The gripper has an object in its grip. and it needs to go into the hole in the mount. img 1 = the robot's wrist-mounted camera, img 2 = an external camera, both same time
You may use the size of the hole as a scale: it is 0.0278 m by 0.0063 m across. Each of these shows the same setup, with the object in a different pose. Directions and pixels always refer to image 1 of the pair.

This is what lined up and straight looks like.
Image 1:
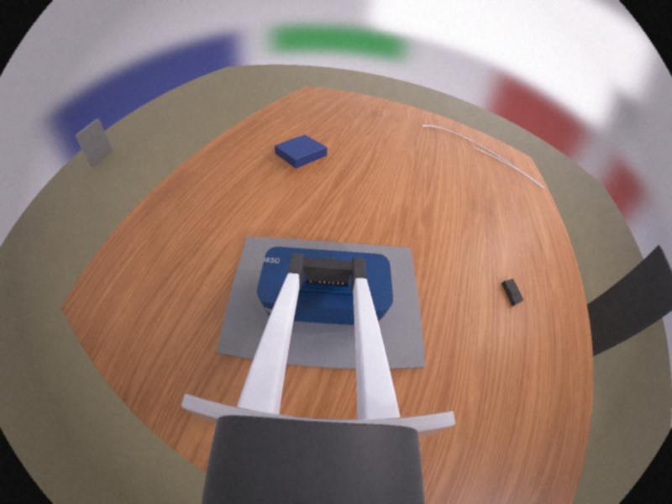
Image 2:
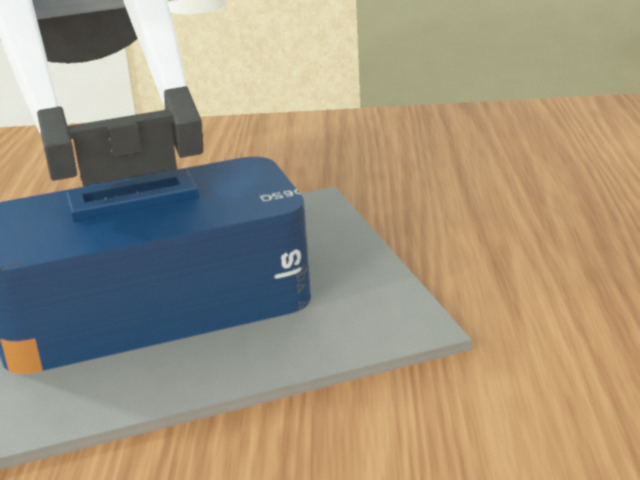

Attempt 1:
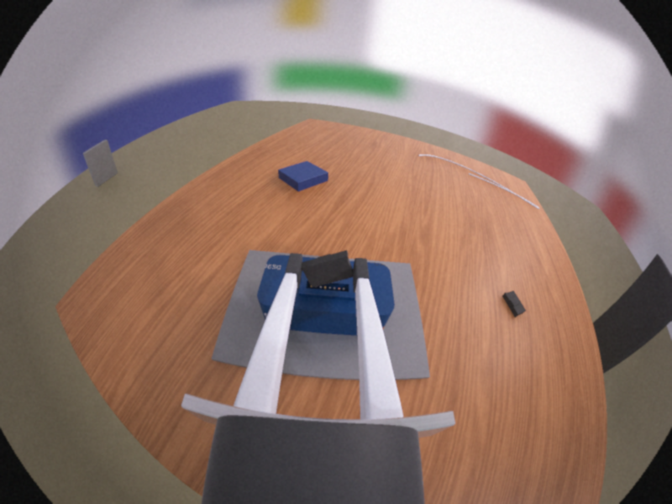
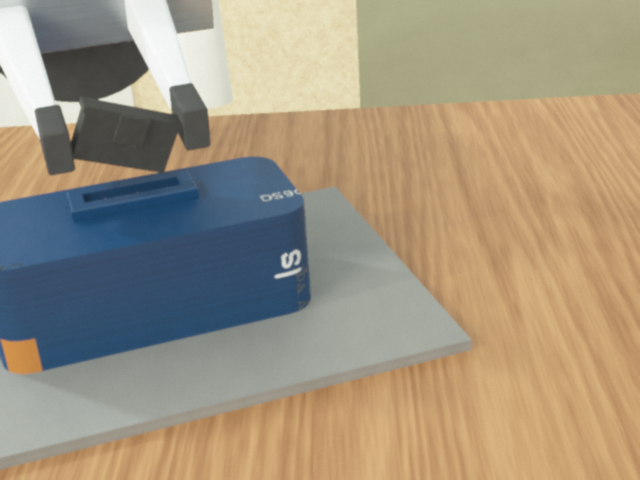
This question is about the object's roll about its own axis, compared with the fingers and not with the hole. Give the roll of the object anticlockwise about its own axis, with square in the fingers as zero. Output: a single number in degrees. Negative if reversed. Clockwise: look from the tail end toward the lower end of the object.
1

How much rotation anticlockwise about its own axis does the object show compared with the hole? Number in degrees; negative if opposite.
4

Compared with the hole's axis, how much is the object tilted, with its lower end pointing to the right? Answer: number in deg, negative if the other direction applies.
23

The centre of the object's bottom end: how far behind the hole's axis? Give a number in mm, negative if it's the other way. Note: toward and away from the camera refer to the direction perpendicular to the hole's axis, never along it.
-1

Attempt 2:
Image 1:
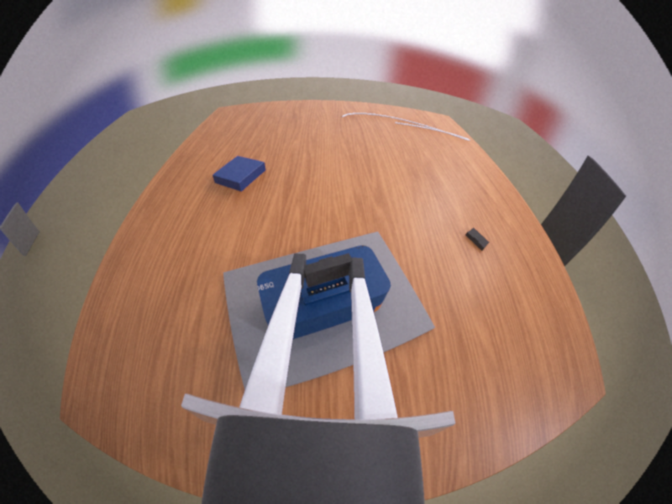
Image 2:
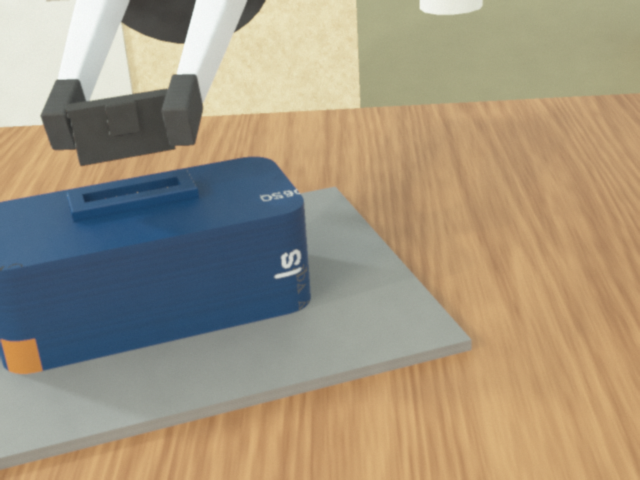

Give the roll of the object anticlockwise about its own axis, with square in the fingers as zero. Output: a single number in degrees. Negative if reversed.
23

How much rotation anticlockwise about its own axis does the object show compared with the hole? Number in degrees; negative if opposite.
0

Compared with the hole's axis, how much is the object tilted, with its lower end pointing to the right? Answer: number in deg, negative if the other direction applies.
0

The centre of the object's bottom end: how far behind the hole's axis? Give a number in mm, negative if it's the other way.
0

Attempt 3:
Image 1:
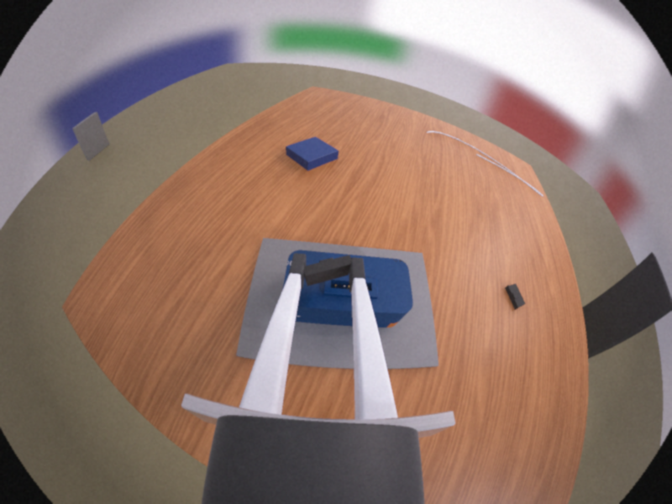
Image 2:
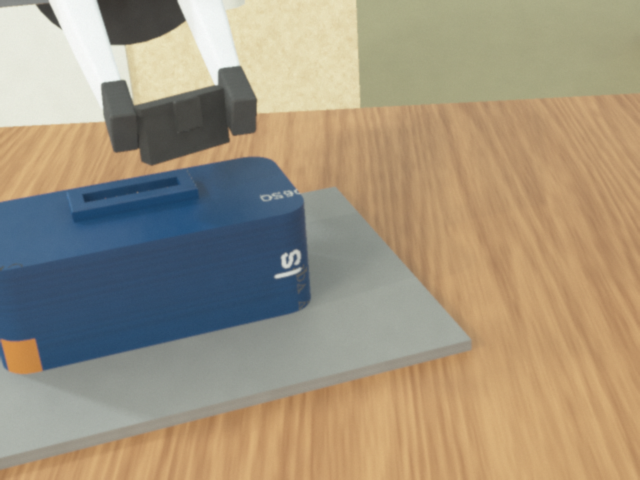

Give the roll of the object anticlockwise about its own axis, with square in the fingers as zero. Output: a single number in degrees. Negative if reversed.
21

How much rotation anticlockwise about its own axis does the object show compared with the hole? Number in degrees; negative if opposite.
21
